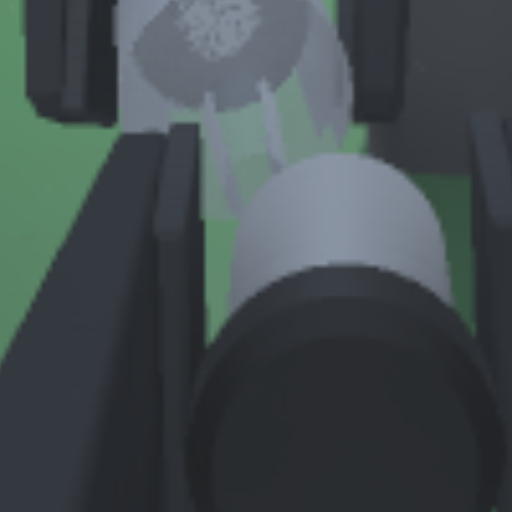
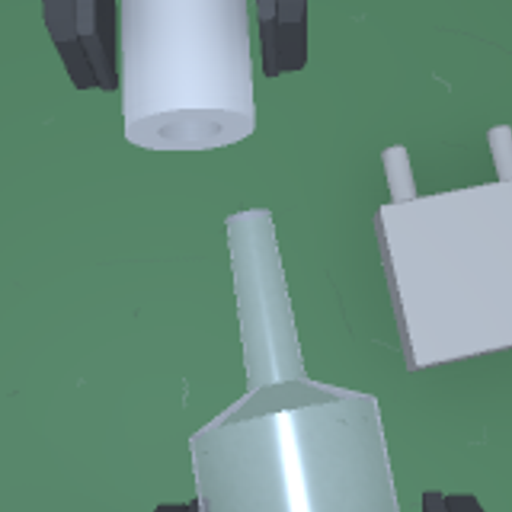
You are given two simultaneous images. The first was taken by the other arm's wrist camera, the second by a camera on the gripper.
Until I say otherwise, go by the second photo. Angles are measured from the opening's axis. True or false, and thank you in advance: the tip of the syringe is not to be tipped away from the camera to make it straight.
False
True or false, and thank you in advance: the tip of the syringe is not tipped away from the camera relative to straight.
True
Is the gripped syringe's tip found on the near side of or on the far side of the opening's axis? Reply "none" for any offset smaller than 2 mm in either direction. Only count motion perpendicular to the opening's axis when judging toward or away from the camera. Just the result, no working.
none
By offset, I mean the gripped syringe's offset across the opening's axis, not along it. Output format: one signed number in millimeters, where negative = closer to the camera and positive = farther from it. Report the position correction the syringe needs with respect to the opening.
1.1
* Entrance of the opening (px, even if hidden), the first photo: (338, 260)
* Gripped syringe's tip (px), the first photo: (256, 187)
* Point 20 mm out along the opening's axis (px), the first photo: (334, 137)
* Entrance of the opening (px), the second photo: (190, 130)
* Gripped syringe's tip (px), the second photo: (247, 215)
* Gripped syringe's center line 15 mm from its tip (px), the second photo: (274, 369)
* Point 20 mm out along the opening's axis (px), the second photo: (199, 327)
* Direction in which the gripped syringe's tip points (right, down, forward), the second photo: [-0.21, -0.91, 0.37]
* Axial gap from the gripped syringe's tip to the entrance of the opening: 9.7 mm
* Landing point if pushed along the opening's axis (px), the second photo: (241, 123)
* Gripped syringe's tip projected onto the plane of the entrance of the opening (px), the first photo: (252, 250)
